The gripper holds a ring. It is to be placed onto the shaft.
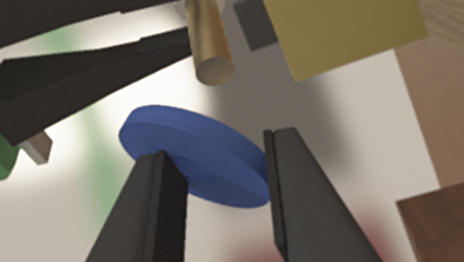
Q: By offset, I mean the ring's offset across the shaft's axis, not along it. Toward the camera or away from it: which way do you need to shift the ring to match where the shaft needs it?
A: Toward
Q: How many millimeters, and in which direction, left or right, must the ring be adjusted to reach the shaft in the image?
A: 8 mm, right
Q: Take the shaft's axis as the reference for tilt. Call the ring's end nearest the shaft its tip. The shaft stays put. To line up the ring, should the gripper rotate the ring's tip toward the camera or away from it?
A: Rotate the tip 9.0° away from the camera.
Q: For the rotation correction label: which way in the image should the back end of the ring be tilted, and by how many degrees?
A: Right, 30.5°
